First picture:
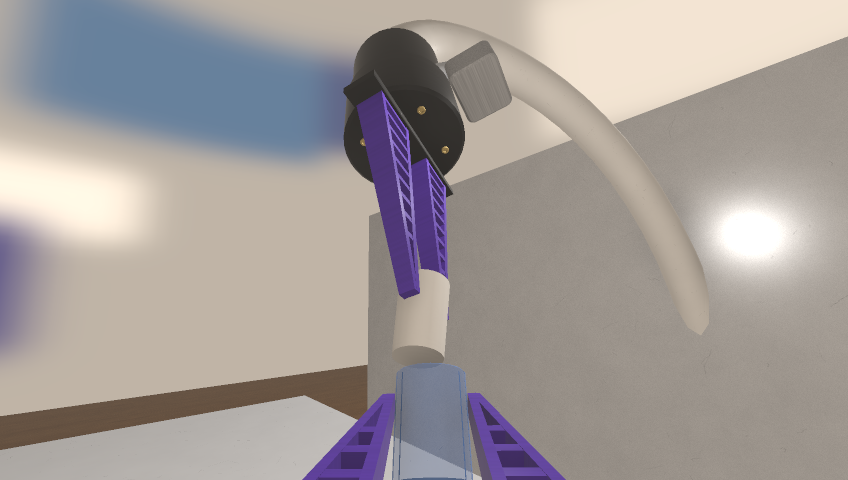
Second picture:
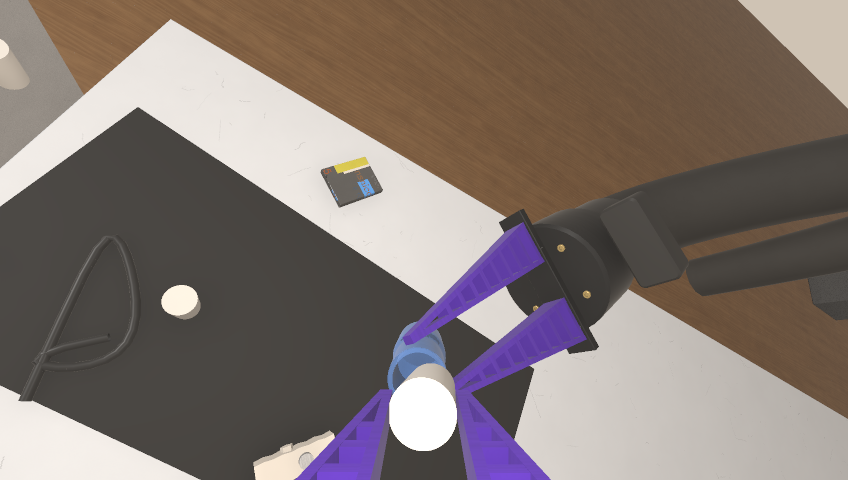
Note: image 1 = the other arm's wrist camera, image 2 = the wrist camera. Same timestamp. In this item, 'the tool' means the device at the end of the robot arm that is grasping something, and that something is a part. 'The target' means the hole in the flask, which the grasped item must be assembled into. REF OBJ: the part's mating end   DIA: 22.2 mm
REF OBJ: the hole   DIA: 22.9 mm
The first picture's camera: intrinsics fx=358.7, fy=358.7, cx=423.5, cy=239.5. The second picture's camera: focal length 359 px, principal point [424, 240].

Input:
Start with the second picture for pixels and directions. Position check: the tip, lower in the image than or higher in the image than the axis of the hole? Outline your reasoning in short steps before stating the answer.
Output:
Tip at [431, 388], hole at [417, 378]
Gap along the axis ≈ 5.3 mm
Pushed straight in, it lands at [430, 384]
Its miss has a component of 6.1 px down in the image
Scale that way ≈ 2.31 px/mm
Offset = 6.1 / 2.31 = 2.6 mm
=> lower
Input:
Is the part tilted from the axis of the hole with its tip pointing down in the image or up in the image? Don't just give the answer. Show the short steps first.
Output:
Tip at [431, 388]
30 mm back along its center line: [423, 409]
If it were straight, that would be at [432, 412]
The difference has a component of 3.2 px up in the image
At about 2.98 px/mm, that's 3.2 / 2.98 = 1.1 mm
Its back end leans asin(1.1 / 30) = 2° that way, so its tip points down in the image
=> down
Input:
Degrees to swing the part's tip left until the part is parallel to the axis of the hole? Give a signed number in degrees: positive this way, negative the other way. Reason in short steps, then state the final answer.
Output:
Tip at [431, 388]
30 mm back along its center line: [423, 409]
If it were straight, that would be at [432, 412]
The difference has a component of 8.8 px left
At about 2.84 px/mm, that's 8.8 / 2.84 = 3.1 mm
Its back end leans asin(3.1 / 30) = 6° that way, so its tip points right
=> 6
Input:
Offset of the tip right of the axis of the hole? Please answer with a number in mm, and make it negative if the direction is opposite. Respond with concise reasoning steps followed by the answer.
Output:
Tip at [431, 388], hole at [417, 378]
Gap along the axis ≈ 5.3 mm
Pushed straight in, it lands at [430, 384]
Its miss has a component of 13.3 px right
Scale that way ≈ 2.22 px/mm
Offset = 13.3 / 2.22 = 6.0 mm
=> 6.0
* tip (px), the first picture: [417, 357]
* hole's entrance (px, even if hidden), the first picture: [430, 374]
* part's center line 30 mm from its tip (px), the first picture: [423, 294]
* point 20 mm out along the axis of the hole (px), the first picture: [430, 327]
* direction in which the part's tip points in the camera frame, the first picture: [-0.08, 0.74, -0.67]
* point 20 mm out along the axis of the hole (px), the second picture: [416, 391]
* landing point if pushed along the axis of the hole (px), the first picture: [417, 371]
